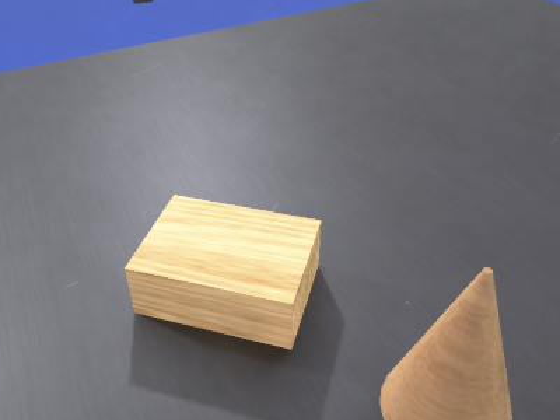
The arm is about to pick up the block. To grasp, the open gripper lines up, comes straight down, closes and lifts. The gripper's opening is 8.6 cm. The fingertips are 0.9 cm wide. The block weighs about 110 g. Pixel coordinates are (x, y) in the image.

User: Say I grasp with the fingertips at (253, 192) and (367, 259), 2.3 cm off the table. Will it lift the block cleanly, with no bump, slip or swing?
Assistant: No.
